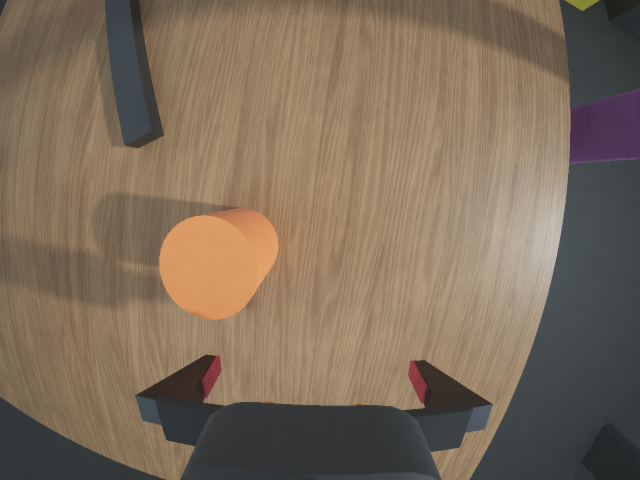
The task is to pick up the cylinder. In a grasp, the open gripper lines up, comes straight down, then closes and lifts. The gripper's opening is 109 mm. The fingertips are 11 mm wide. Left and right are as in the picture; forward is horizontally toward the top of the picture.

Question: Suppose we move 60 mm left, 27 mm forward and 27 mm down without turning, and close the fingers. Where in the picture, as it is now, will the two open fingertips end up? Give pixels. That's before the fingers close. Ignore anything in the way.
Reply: (147, 300) and (306, 311)

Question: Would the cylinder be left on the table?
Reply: Yes.

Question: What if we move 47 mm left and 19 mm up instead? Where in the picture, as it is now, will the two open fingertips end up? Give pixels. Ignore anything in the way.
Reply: (136, 370) and (328, 390)

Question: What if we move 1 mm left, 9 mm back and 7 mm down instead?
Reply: (224, 370) and (402, 375)

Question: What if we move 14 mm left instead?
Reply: (199, 361) and (386, 369)

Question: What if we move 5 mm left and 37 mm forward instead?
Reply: (205, 303) and (406, 309)

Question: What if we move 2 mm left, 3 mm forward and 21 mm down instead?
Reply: (227, 342) and (398, 347)

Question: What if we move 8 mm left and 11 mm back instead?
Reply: (211, 377) and (394, 383)

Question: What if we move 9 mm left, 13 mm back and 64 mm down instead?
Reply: (234, 336) and (374, 341)

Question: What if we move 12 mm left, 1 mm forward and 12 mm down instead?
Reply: (208, 350) and (385, 357)
